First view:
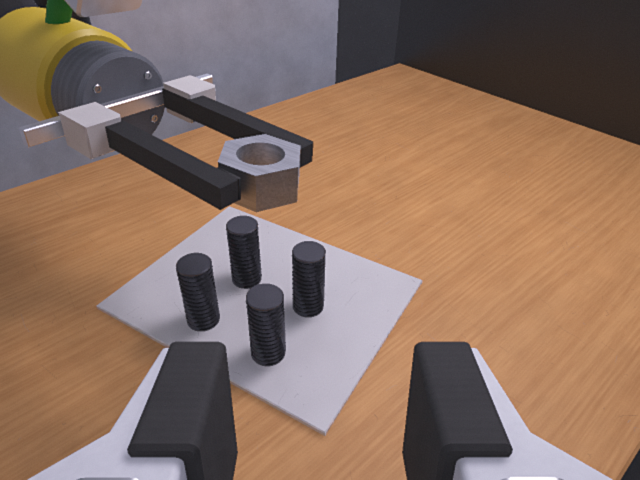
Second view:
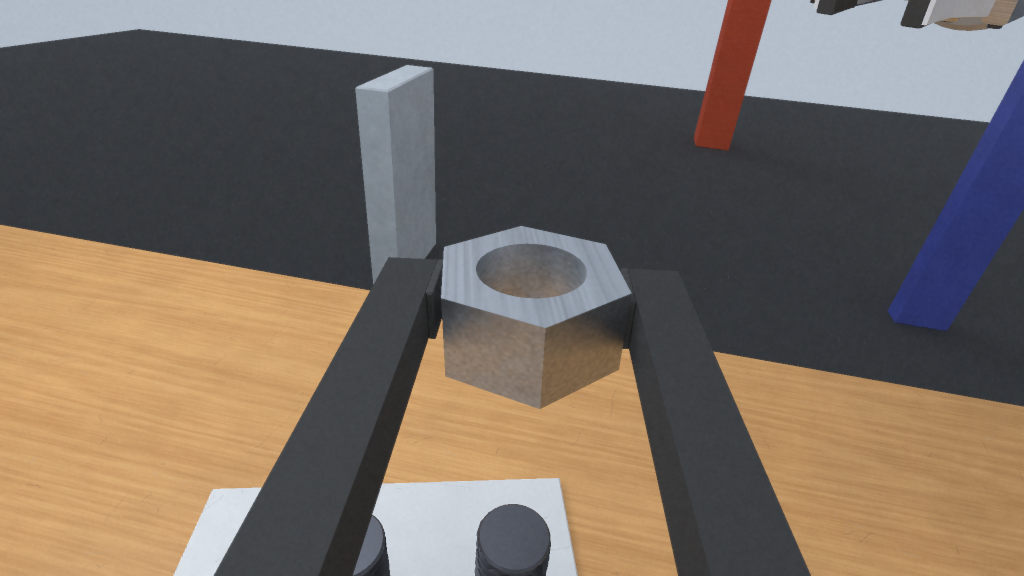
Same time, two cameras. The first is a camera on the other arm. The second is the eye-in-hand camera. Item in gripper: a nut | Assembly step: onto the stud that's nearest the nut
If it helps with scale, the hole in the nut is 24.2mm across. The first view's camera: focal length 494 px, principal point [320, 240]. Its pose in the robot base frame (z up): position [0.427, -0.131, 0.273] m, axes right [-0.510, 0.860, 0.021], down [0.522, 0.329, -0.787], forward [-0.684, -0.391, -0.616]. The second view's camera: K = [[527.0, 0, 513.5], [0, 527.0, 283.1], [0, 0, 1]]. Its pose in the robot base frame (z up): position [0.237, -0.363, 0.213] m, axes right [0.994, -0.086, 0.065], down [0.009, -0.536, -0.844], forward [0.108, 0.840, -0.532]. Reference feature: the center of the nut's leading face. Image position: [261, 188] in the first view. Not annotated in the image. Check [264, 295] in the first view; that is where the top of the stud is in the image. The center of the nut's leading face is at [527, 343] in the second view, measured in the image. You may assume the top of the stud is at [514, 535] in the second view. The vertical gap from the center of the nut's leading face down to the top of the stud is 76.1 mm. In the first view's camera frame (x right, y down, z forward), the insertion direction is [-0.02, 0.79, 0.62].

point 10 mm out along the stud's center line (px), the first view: [263, 283]
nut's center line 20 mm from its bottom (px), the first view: [260, 154]
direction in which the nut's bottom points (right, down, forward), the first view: [-0.06, 0.80, 0.60]
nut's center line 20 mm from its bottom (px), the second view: [531, 270]
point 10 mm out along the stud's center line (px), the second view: [516, 515]
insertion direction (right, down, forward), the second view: [-0.06, 0.84, 0.53]
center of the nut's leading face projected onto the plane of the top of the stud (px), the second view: [508, 532]
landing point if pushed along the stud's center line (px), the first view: [267, 294]

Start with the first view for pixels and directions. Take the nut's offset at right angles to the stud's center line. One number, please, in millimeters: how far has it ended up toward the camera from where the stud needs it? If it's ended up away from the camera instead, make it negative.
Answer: -0.8 mm

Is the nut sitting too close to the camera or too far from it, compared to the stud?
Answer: Too far

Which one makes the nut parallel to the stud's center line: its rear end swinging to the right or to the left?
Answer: left

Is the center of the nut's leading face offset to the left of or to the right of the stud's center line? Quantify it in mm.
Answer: right, 1.8 mm

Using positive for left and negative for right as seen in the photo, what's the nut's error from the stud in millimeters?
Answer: -1.8 mm

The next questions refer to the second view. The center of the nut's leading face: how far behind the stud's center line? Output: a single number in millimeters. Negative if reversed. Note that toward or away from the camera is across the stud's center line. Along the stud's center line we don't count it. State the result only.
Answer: 0.6
